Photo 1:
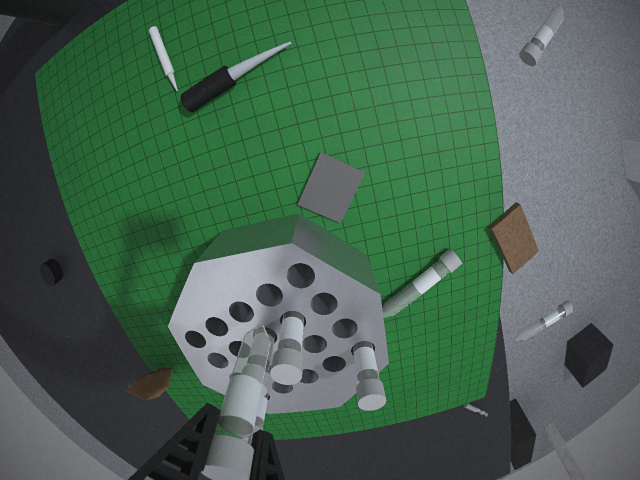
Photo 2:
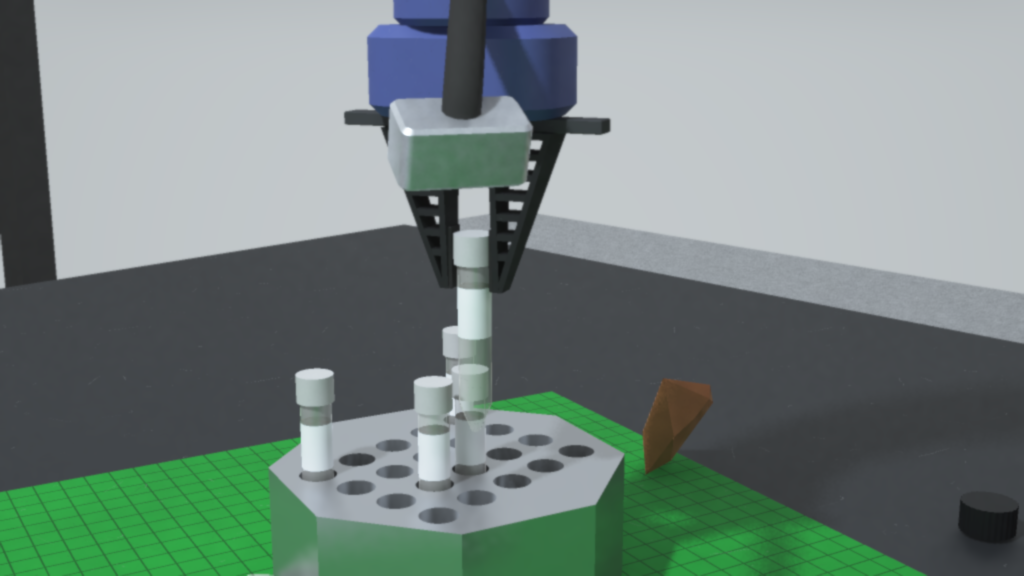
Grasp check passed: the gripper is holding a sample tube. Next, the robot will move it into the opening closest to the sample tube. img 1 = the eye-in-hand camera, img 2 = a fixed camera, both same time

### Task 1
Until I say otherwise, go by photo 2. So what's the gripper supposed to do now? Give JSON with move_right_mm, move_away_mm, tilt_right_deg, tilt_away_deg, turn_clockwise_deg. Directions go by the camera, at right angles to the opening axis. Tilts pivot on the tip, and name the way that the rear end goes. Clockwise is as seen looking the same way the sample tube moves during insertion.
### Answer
{"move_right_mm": 0.2, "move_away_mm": -1.0, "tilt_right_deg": 0, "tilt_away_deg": 0, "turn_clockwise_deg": 0}
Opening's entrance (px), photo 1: (269,295)
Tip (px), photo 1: (260,326)
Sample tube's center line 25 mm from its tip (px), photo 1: (253,355)
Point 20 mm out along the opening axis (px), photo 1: (264,312)
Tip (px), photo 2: (475,430)
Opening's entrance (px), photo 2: (476,497)
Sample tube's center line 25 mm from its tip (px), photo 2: (475,378)
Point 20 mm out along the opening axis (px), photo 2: (476,457)
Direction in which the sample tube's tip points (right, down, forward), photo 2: [0.00, 0.97, 0.23]
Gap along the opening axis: 32.5 mm
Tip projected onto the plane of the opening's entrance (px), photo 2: (476,496)
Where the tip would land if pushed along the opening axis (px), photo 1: (269,296)

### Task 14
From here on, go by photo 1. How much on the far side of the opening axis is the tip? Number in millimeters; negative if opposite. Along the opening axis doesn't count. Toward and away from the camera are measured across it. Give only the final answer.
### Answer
+1.0
